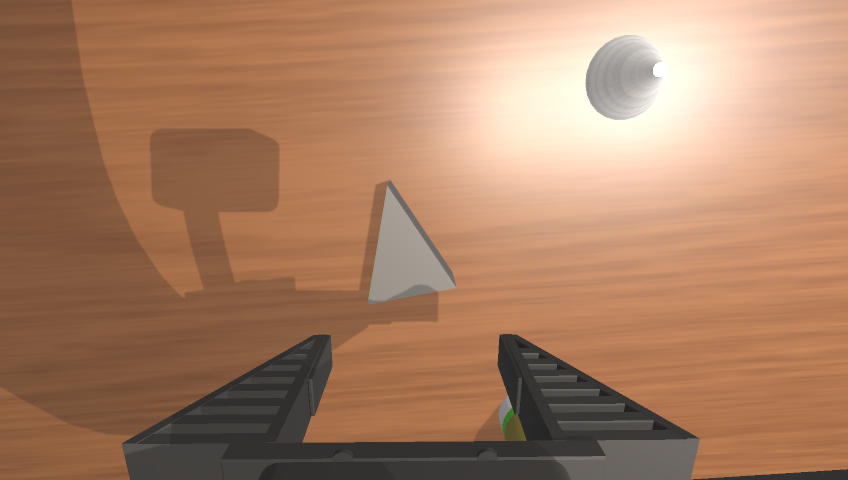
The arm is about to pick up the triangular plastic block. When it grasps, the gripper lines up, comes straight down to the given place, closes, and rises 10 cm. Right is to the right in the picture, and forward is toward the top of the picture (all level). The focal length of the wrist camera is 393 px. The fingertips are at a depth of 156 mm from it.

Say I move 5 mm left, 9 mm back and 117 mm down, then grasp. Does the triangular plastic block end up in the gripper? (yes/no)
yes

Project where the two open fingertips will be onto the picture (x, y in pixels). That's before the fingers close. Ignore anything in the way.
[360, 271] and [456, 271]

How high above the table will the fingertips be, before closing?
18 mm

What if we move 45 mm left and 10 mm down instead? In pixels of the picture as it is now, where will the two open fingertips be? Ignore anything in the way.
[228, 338] and [386, 337]

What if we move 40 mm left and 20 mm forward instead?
[221, 305] and [395, 304]
